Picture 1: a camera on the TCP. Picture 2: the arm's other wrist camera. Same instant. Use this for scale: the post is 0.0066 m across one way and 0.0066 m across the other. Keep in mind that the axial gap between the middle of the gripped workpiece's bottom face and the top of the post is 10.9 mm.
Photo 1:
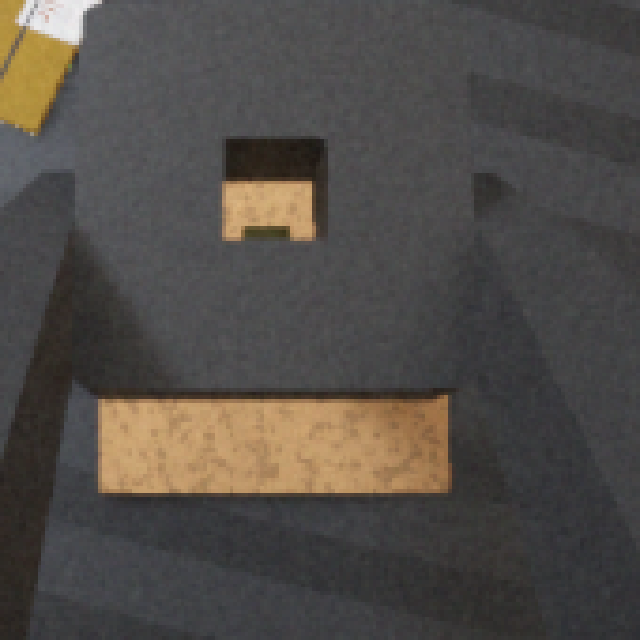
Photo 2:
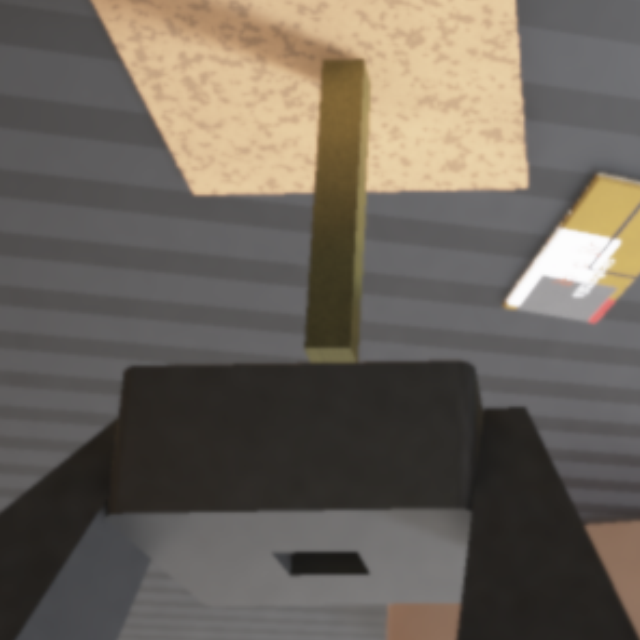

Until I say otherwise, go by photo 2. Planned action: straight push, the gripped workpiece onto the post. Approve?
Yes. It's lined up and straight, so push it straight on.
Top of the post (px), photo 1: (266,248)
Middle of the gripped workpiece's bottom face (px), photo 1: (268,225)
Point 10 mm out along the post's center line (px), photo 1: (269,233)
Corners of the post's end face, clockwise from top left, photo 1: (242,225), (290,225), (291,272), (242,272)
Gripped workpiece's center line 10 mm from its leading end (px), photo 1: (271,207)
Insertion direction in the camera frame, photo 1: [0.03, 0.19, 0.98]
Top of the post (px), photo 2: (331,358)
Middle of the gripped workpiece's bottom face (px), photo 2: (330,430)
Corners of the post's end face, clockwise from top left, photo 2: (303,348), (350,347), (358,367), (313,368)
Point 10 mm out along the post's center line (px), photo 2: (328,422)
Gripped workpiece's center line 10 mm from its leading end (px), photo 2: (326,496)
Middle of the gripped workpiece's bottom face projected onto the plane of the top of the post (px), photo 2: (333,360)
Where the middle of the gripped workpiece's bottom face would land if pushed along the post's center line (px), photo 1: (265,243)
